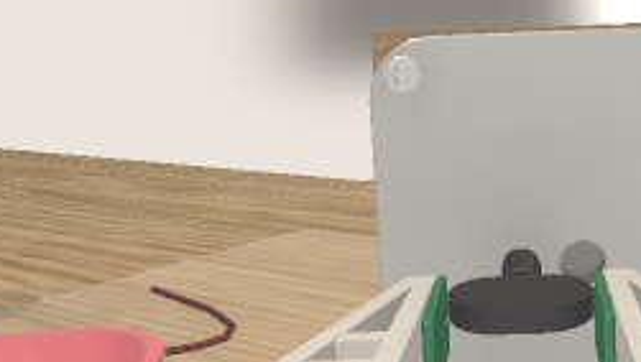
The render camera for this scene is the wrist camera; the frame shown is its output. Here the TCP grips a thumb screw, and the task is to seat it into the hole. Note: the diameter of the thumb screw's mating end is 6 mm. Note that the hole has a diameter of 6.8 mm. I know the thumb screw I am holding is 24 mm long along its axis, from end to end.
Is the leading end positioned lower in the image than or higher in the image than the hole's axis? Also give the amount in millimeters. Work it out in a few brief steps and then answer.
Leading end at [521, 265], hole at [583, 264]
Gap along the axis ≈ 1.1 mm
Pushed straight in, it lands at [521, 264]
Its miss has a component of 0.5 px toward the top of the picture
Scale that way ≈ 6.36 px/mm
Offset = 0.5 / 6.36 = 0.1 mm
Answer: Higher, 0.1 mm

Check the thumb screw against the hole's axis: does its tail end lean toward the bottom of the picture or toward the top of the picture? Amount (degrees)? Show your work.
Leading end at [521, 265]
20 mm back along its center line: [520, 311]
If it were straight, that would be at [520, 303]
The difference has a component of 8.2 px toward the bottom of the picture
At about 7.33 px/mm, that's 8.2 / 7.33 = 1.1 mm
Its tail end leans asin(1.1 / 20) = 3° that way, so its leading end points toward the top of the picture
Answer: Down, 3°

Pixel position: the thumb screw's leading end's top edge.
[521, 247]

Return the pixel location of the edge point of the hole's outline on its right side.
[605, 264]

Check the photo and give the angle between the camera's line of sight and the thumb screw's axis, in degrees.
17°

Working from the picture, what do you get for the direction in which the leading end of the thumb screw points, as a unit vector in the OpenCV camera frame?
[0.01, -0.21, 0.98]

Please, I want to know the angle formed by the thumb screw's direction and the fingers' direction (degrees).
3°

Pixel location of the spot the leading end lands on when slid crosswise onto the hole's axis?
[583, 266]

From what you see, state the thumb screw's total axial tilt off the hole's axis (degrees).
3°
